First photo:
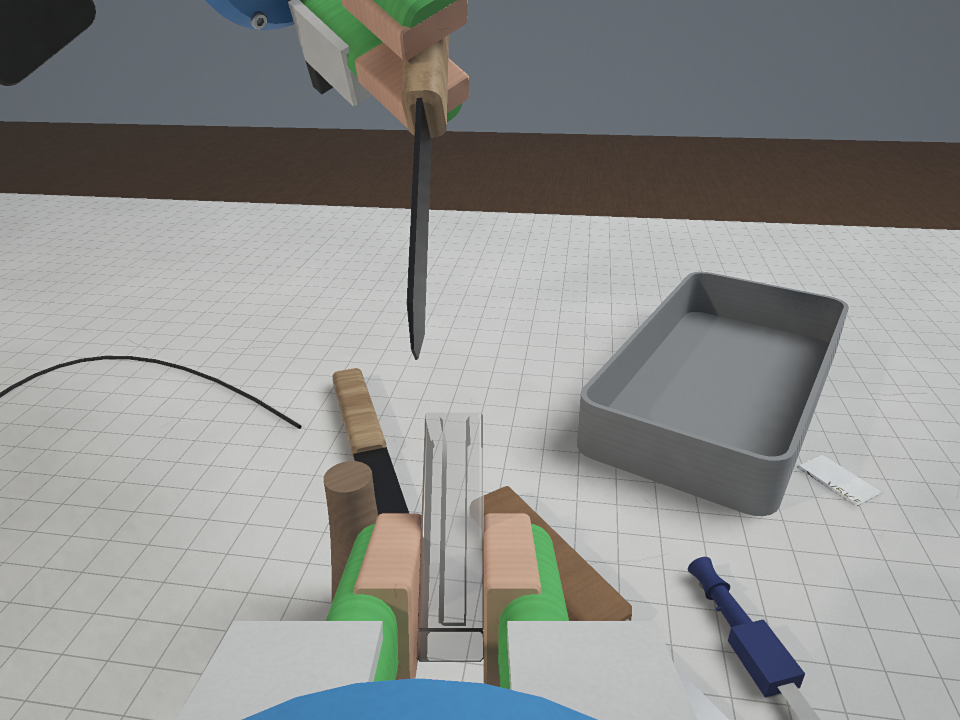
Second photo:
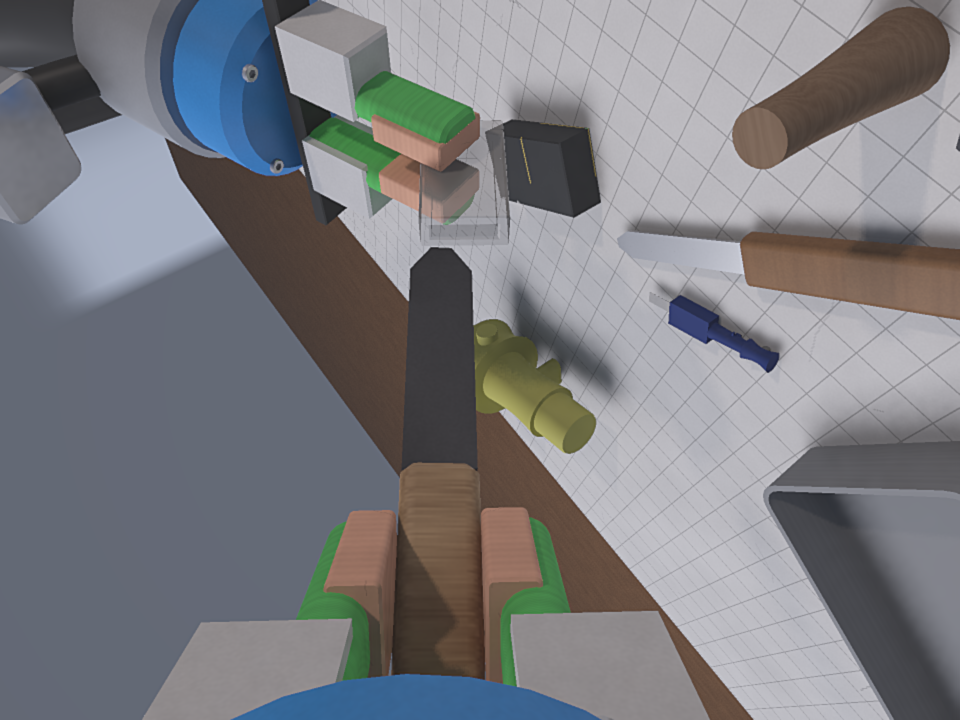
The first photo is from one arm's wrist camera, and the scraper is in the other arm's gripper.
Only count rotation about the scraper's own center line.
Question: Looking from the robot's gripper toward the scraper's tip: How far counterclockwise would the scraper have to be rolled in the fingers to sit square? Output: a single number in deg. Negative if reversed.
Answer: 5

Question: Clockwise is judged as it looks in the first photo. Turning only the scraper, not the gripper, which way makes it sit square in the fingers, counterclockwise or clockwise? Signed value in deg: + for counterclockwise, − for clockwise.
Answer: -5

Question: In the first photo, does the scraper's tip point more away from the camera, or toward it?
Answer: Toward

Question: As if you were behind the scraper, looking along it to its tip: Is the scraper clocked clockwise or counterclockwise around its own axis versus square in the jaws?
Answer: Clockwise

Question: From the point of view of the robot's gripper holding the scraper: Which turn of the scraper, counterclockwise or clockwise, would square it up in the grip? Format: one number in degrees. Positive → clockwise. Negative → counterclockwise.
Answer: -5
